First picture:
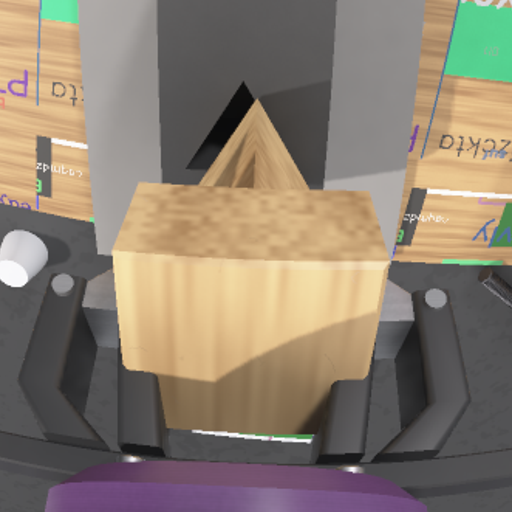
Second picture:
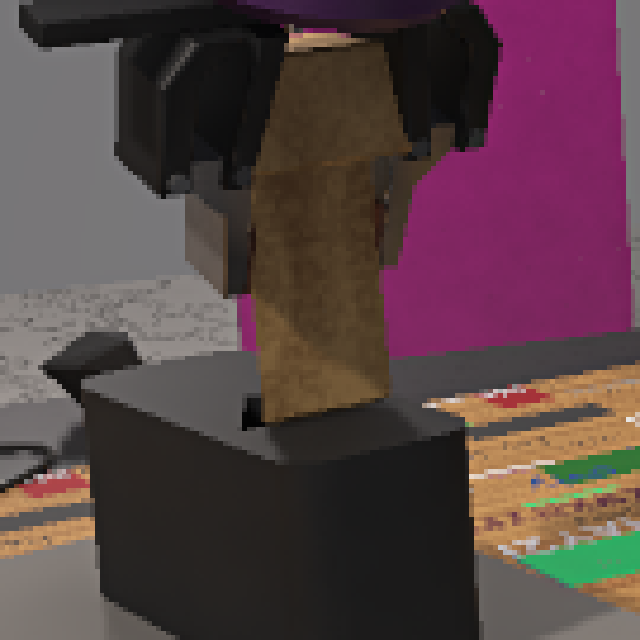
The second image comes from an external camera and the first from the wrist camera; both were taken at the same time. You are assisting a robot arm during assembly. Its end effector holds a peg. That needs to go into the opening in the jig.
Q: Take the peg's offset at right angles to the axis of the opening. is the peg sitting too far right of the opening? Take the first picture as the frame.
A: yes
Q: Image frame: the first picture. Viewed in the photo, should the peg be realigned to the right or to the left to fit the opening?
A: Left
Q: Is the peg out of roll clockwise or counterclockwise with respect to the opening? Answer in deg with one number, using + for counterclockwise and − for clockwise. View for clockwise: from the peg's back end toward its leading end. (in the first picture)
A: 0
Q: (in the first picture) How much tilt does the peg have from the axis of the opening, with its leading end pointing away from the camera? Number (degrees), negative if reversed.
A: 1
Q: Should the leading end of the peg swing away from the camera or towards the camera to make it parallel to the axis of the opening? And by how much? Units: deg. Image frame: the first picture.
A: Towards, 1°
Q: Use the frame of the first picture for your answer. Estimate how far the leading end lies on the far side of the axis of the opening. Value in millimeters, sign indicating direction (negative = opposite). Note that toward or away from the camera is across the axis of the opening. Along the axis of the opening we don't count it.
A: 4
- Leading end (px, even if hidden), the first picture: [255, 157]
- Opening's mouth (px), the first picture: [242, 142]
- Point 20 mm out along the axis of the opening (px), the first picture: [239, 176]
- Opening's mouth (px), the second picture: [284, 409]
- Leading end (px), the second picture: [308, 407]
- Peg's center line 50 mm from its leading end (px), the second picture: [288, 191]
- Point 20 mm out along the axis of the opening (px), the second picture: [277, 324]
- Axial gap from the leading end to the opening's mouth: 1 mm
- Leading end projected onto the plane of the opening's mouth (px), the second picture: [309, 409]
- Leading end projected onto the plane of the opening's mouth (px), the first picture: [255, 156]
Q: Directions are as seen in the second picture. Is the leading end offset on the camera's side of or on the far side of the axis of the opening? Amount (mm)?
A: Camera's side, 2 mm
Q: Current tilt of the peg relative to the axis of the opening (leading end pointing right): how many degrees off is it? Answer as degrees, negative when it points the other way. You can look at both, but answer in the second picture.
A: 1
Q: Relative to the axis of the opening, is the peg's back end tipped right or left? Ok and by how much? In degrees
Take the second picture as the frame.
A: Left, 1°
